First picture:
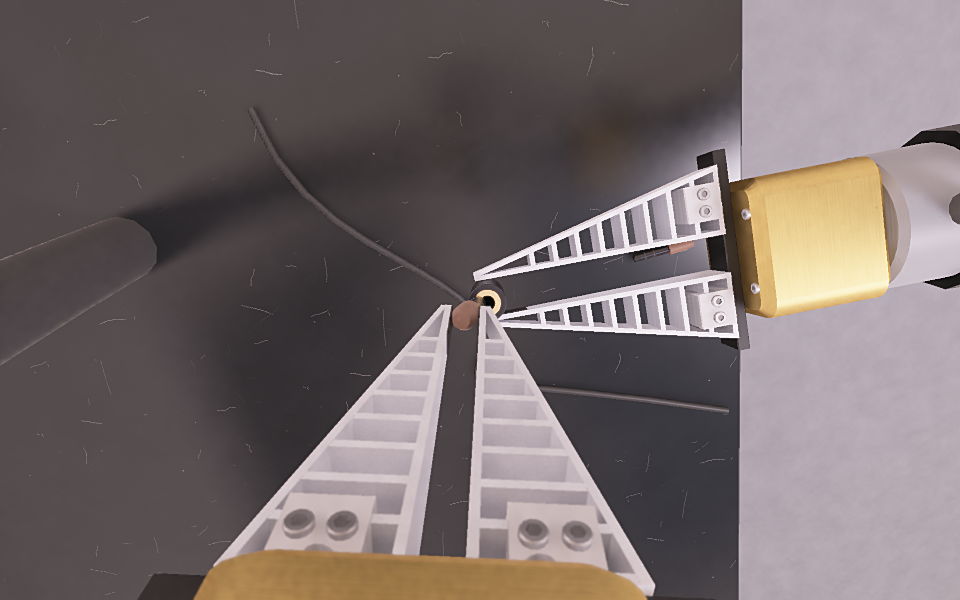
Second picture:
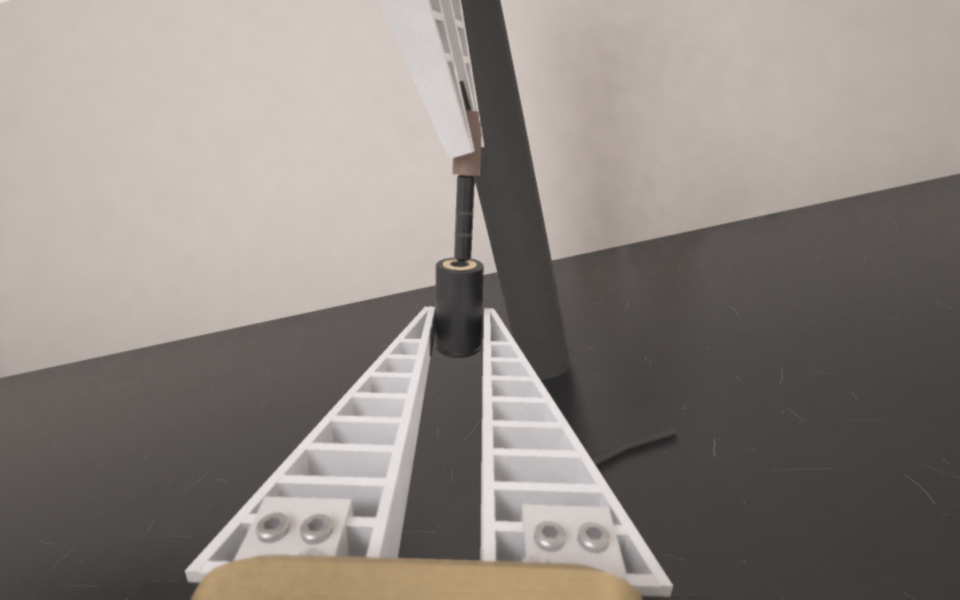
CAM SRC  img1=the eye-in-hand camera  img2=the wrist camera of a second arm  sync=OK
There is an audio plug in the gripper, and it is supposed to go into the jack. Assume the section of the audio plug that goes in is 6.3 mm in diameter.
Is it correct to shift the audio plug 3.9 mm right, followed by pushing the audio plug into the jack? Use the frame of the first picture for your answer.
Not yet. Tilt the audio plug's back end 6 degrees right, pivoting on its tip. Then make that move, and guide it straight in.
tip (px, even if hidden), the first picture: [478, 303]
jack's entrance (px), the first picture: [487, 303]
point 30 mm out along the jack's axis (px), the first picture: [487, 312]
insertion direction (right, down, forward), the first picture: [0.02, -0.14, 0.99]
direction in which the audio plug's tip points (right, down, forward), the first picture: [0.13, -0.13, 0.98]
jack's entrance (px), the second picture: [459, 264]
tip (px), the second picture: [462, 260]
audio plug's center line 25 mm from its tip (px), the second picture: [465, 189]
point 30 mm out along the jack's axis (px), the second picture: [460, 178]
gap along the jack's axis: 0.4 mm
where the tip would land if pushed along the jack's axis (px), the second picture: [462, 261]
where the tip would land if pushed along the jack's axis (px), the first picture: [478, 302]
